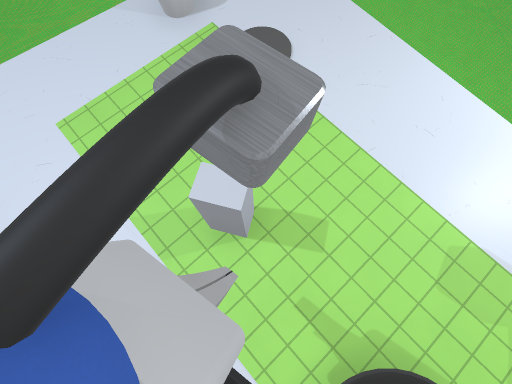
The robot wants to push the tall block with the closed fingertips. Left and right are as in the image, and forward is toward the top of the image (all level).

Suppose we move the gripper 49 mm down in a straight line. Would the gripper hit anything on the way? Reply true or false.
false
